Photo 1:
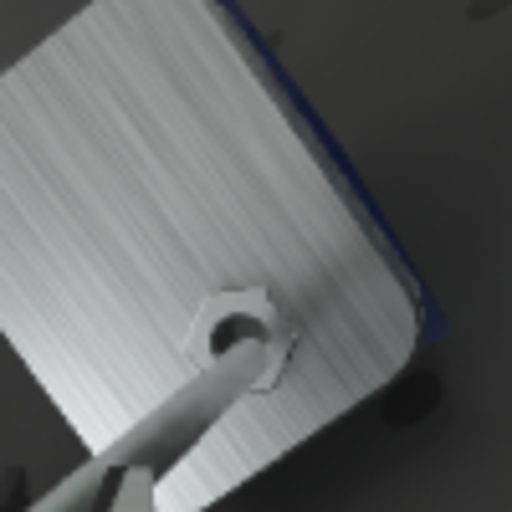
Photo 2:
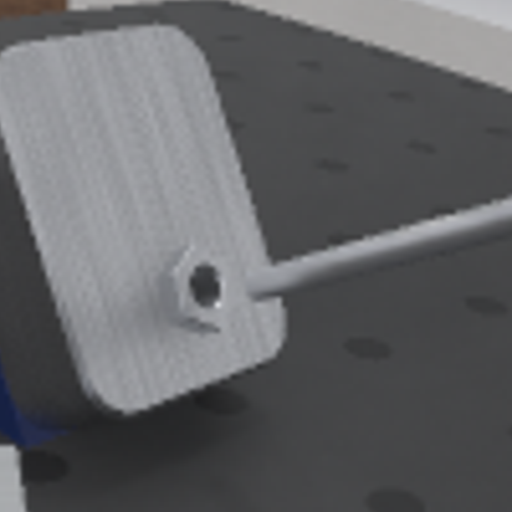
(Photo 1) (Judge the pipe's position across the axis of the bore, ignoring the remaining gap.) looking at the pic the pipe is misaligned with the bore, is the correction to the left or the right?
to the left

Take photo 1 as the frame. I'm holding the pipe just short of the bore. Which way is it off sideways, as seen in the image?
Right.

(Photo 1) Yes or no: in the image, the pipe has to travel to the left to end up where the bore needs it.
Yes

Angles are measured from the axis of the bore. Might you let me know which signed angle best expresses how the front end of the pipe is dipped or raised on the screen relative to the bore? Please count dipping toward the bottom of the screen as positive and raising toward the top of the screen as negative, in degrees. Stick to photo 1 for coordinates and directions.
-2°

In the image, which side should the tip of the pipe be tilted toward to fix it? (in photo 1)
Left

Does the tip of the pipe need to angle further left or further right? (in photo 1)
Further left

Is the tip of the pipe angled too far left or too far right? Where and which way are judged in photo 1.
Too far right
